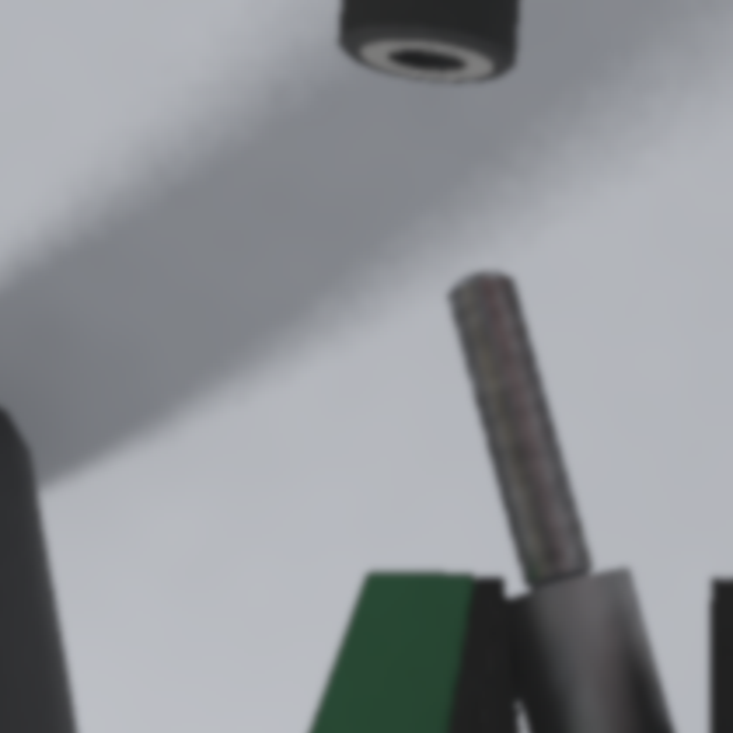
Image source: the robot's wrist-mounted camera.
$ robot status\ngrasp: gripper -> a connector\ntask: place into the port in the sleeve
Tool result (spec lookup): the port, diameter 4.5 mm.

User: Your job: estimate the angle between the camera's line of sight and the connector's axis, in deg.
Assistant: 75

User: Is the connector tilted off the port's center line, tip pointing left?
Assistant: yes

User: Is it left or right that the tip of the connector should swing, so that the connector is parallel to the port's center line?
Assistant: right

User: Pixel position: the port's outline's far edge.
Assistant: (427, 70)

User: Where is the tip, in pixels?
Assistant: (478, 278)

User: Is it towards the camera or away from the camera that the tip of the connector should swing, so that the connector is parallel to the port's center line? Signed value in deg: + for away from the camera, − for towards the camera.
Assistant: -8

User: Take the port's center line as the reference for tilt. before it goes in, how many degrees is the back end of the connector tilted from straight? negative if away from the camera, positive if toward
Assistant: +8°

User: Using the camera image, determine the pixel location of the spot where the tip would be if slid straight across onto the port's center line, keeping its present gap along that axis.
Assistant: (413, 274)

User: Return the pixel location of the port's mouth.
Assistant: (427, 60)

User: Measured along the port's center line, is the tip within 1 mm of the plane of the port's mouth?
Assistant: no

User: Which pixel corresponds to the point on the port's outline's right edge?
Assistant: (467, 64)

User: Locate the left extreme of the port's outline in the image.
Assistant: (387, 55)

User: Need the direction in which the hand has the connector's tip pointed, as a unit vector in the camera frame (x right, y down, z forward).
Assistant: [-0.27, -0.96, 0.09]

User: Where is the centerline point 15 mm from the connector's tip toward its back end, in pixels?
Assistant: (547, 534)

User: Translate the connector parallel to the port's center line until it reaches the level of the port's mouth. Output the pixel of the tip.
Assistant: (492, 65)
